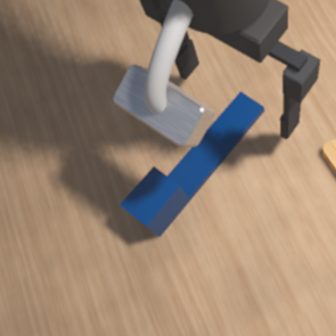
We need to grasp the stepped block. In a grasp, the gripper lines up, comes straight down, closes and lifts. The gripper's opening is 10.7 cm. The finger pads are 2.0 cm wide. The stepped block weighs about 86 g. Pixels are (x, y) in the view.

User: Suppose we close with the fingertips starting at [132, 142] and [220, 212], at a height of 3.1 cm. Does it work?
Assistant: Yes
